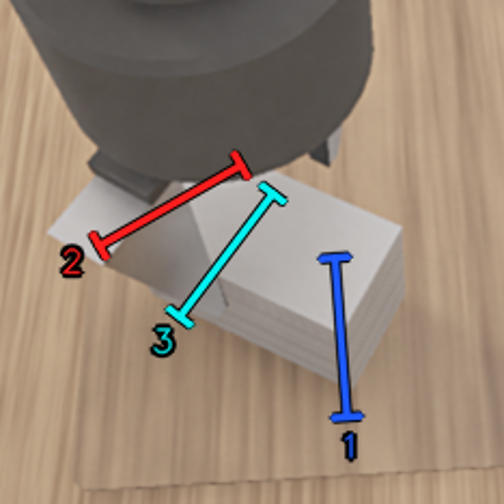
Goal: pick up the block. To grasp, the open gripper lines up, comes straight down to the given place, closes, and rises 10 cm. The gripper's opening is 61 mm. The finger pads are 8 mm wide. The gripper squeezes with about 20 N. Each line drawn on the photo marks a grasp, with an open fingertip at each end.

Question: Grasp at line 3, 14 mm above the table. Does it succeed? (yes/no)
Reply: yes
